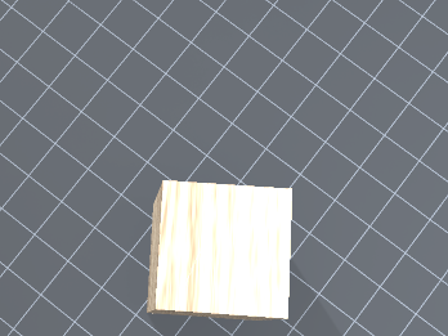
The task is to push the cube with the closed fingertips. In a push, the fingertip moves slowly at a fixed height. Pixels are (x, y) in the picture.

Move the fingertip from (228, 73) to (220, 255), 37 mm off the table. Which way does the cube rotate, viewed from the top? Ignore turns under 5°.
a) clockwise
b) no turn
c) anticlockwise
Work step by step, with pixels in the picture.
In the picture, it goes mostly down.
The center of mass is at (213, 255). Projected to the push's height, it's at (220, 251).
The push's line passes through the center of mass.
Pushing down, through the center of mass, slides it with almost no turn.
Answer: b
